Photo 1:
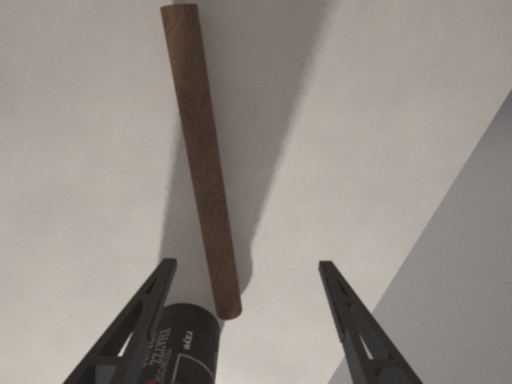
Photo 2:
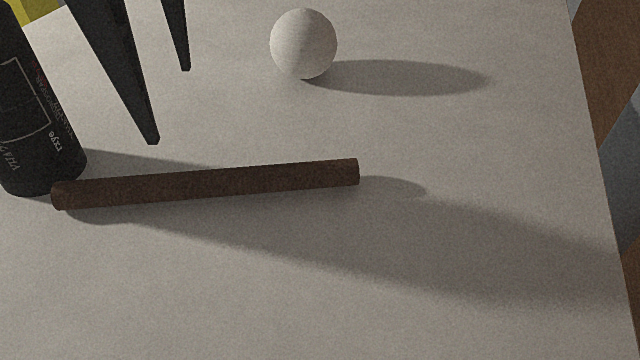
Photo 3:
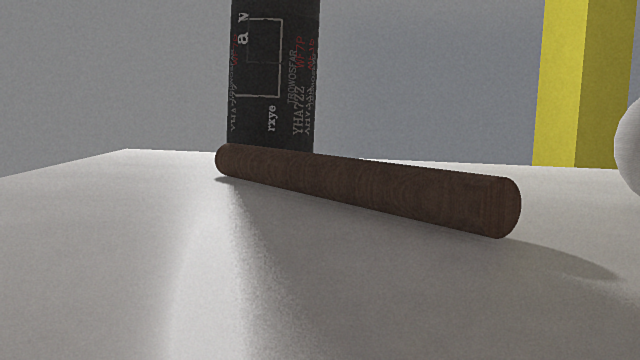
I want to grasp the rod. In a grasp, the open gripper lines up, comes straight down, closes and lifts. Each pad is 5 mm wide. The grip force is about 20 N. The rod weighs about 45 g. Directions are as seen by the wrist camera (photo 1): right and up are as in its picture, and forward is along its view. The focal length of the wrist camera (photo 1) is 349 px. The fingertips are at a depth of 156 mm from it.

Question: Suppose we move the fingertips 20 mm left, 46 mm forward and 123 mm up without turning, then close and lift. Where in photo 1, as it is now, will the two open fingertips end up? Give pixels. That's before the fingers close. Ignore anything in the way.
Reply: (160, 33) and (269, 36)

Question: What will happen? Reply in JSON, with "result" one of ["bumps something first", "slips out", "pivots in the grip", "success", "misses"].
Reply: {"result": "success"}

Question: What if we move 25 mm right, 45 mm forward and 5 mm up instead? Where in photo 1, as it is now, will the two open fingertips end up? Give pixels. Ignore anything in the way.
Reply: (237, 237) and (347, 238)

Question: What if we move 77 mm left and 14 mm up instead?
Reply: (2, 231) and (145, 233)

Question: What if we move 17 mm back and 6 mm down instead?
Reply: (166, 284) and (325, 287)

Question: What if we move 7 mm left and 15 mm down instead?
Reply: (161, 295) and (302, 297)

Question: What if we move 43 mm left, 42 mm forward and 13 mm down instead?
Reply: (117, 270) and (229, 271)

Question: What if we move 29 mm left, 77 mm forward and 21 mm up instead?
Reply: (159, 207) and (254, 209)

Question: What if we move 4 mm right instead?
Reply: (186, 262) and (327, 264)
